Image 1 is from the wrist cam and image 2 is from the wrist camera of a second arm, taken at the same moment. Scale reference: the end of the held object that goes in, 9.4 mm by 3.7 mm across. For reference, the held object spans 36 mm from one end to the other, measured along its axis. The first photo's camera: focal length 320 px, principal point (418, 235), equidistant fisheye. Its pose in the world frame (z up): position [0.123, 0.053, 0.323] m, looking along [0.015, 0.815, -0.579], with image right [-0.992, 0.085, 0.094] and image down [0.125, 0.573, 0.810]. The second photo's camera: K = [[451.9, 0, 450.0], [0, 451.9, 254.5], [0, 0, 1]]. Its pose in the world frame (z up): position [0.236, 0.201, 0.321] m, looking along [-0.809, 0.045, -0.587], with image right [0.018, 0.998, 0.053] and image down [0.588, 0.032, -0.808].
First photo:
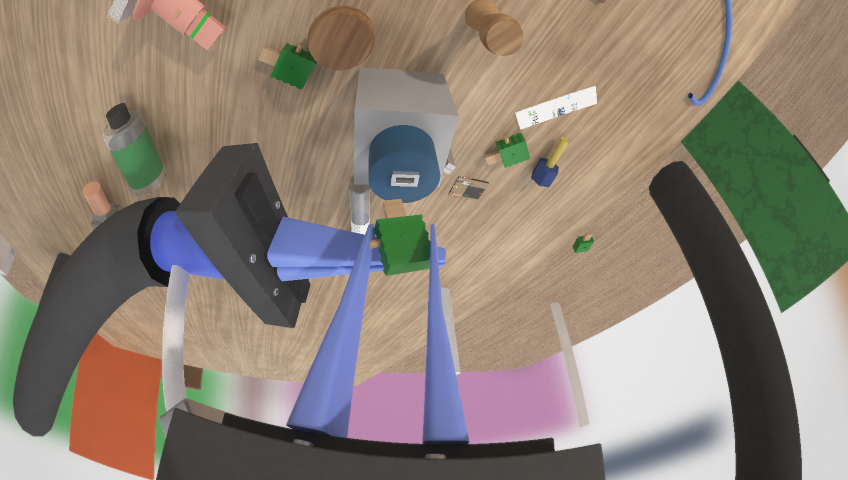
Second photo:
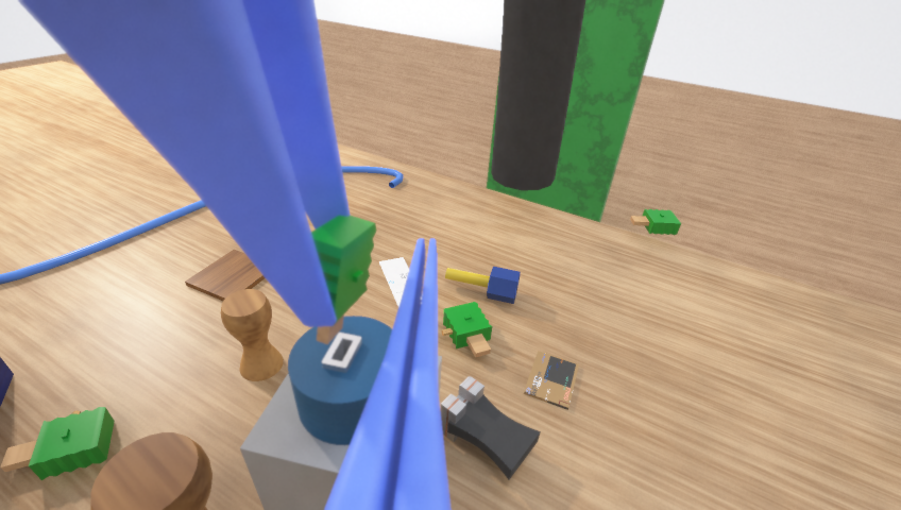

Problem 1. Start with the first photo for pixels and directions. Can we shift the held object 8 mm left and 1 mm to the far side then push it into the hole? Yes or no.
No. That move goes the wrong way. Swing the held object's rear end 10.3° left and 8.8° to the near side, pivoting on its tip. Turn it 4.4° counterclockwise, as seen from its rear end. Move the held object 8 mm right and 1 mm to the far side. Then guide it straight in.
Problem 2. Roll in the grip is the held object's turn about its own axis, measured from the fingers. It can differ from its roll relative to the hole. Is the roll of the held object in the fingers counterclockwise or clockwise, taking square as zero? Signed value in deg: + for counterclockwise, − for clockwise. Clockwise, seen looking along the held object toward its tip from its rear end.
-17.3
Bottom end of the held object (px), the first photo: (391, 201)
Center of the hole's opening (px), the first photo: (405, 180)
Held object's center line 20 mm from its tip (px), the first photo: (401, 236)
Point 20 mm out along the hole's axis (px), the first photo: (407, 209)
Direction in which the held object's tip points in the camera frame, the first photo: [-0.27, -0.86, 0.43]
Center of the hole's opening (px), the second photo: (342, 349)
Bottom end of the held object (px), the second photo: (329, 334)
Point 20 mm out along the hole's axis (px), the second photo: (336, 306)
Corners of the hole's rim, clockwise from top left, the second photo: (342, 338), (353, 340), (342, 361), (330, 358)
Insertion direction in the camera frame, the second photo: [-0.05, 0.81, 0.59]
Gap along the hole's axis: 15 mm
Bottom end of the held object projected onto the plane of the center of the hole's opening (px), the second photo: (334, 366)
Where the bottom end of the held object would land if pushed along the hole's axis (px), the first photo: (390, 180)
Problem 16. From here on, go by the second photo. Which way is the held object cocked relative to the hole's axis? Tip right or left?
Left
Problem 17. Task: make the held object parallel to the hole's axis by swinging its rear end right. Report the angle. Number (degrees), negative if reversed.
-11.7
